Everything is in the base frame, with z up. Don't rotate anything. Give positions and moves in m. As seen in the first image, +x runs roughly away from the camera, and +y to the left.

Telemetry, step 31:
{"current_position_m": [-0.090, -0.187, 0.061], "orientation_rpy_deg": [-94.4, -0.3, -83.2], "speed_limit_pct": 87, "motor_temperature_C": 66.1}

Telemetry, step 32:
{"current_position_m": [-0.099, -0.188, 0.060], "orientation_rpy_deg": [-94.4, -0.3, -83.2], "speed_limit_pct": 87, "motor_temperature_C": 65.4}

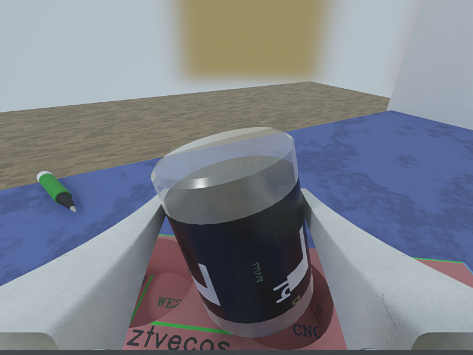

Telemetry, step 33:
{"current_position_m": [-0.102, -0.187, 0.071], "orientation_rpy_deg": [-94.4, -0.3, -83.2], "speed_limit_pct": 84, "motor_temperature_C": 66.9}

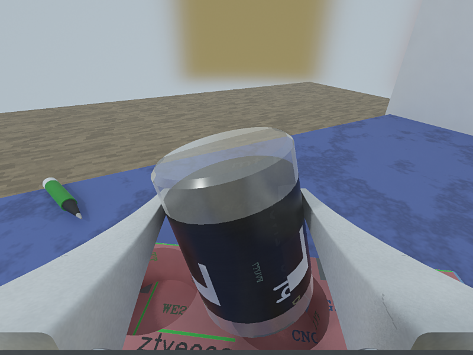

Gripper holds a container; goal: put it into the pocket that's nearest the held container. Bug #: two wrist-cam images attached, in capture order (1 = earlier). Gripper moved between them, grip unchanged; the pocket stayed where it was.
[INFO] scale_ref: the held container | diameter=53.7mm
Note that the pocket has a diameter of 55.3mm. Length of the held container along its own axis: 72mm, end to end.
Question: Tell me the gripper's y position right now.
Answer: -0.187 m
